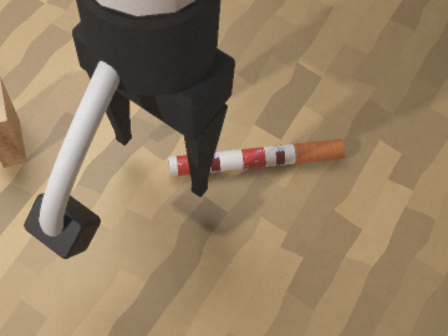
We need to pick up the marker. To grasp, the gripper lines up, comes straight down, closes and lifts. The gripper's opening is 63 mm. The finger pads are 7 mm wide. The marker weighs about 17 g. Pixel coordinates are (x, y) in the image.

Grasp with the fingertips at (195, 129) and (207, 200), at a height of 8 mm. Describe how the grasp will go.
It's held firmly, and lifts cleanly.
